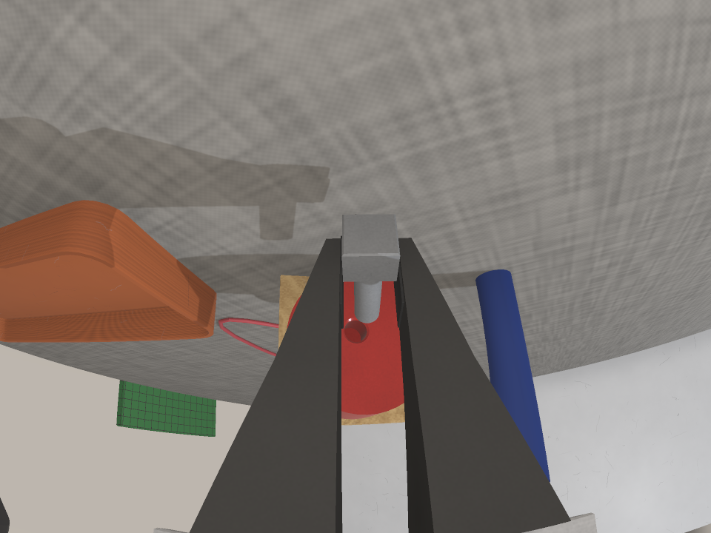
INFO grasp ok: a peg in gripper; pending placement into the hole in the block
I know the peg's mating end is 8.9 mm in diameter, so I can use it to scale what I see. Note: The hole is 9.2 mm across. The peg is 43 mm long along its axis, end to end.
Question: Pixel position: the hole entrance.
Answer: (356, 330)
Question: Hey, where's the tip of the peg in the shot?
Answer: (366, 313)
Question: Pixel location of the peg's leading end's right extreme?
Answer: (376, 313)
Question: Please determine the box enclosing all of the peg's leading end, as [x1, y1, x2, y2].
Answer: [357, 305, 376, 321]
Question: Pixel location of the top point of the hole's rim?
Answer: (356, 319)
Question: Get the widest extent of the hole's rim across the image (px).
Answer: 23 px
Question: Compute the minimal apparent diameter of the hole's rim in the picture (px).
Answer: 21 px
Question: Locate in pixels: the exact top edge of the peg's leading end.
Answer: (366, 305)
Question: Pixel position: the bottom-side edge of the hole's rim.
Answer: (356, 341)
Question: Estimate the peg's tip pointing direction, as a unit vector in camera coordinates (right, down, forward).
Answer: [0.00, 0.60, 0.80]
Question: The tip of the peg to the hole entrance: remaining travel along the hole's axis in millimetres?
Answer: 16.4 mm
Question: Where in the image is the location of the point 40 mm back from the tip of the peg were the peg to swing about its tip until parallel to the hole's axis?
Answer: (402, 264)
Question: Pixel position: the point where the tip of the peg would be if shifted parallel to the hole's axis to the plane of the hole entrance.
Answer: (356, 327)
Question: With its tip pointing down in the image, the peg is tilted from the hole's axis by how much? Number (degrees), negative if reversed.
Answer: 10
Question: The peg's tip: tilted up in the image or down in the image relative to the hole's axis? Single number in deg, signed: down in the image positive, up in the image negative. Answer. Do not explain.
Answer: 10
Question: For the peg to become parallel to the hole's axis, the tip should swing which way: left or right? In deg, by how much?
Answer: Left, 12°
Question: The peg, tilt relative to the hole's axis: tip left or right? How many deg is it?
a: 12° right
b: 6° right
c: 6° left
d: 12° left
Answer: a
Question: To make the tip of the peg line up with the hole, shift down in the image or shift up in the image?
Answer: Down
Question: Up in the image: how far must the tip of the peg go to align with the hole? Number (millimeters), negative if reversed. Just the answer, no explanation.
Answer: -1.3
